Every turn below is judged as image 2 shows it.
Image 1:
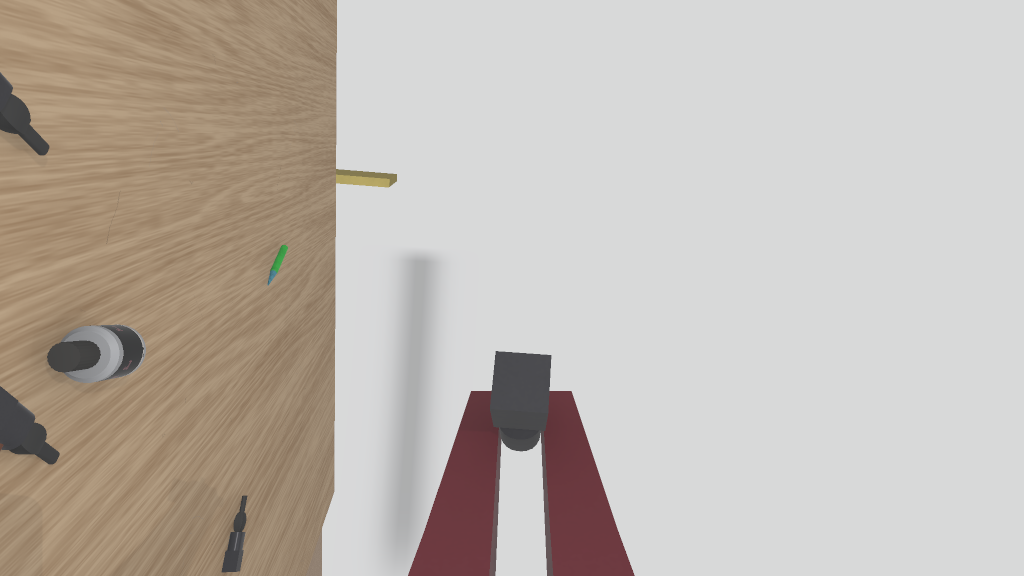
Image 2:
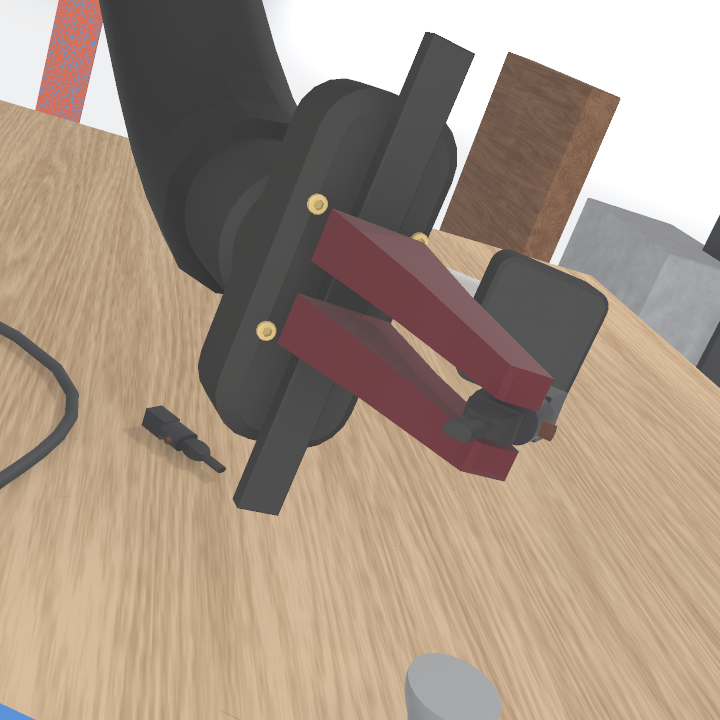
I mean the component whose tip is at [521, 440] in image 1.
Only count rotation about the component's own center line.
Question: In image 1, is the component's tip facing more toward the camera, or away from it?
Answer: away
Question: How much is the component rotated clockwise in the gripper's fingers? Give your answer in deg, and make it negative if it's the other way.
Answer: -4
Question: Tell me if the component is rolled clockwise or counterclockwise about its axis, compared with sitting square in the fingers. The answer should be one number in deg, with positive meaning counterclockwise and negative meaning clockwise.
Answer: 4
